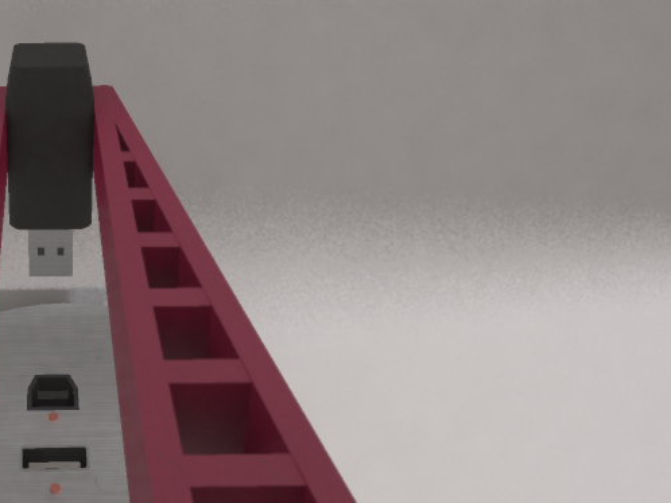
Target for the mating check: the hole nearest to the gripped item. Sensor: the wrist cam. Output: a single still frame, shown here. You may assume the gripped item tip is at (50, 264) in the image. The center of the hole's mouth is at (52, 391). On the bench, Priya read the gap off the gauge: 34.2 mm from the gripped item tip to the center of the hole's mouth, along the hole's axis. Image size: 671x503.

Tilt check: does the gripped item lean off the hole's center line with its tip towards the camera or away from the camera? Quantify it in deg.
Away, 1 degree
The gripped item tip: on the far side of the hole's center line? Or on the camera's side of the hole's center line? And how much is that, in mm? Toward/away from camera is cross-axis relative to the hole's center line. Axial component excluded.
Camera's side, 2.9 mm
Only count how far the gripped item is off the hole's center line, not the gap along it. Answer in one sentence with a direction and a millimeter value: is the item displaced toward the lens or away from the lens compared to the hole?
It is displaced 2.9 mm toward the lens.
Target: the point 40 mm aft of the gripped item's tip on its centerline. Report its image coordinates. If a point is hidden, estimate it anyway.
(49, 67)
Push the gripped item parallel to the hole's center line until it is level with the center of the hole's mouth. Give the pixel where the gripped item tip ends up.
(52, 402)
